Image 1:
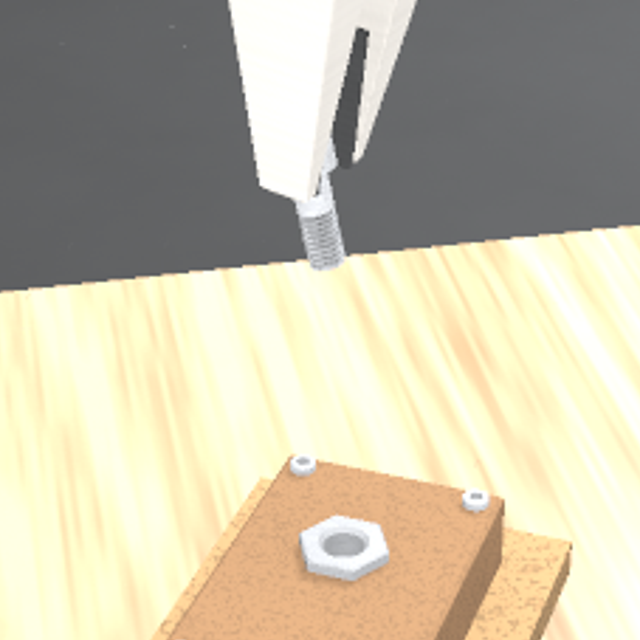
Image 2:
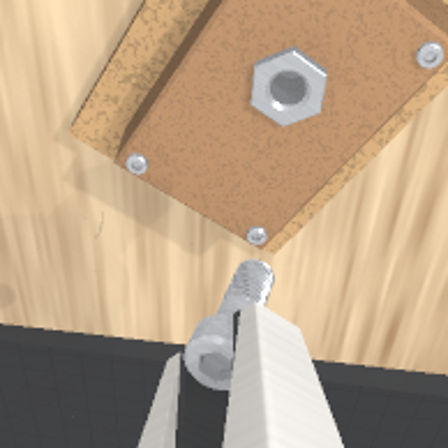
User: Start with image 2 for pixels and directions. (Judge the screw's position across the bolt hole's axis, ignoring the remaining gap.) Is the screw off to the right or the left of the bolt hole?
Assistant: It's off to the left.
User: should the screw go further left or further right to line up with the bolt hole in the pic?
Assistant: further right
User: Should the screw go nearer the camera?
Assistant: No
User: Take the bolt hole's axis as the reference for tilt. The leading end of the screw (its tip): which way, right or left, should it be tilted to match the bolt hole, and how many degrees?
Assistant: Left, 10°
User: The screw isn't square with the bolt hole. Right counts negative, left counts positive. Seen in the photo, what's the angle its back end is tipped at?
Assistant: 10°
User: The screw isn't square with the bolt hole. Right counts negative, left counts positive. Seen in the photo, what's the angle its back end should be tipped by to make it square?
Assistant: -10°
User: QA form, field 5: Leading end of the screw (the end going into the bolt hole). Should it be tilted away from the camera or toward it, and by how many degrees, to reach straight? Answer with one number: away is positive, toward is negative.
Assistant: -8°
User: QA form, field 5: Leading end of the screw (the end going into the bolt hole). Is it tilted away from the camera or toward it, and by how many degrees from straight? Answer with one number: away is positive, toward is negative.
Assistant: 8°
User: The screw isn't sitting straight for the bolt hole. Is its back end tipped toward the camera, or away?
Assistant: Toward
